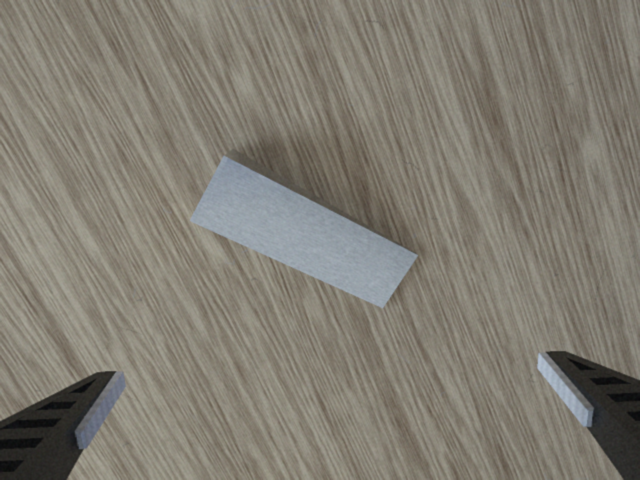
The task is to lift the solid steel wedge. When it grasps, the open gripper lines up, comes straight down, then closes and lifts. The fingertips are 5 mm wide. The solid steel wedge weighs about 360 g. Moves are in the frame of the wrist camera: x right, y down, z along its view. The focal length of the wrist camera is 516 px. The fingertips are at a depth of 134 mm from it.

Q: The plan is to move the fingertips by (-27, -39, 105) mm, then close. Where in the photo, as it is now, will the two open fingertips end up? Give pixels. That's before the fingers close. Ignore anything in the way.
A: (152, 234) and (383, 223)

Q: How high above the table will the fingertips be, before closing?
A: 10 mm

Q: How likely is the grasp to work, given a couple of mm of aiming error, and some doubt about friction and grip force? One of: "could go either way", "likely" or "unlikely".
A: could go either way

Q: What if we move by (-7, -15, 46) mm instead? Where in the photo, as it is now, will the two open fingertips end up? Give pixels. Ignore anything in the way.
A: (153, 299) and (460, 285)

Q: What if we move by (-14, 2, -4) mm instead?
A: (64, 390) and (488, 371)
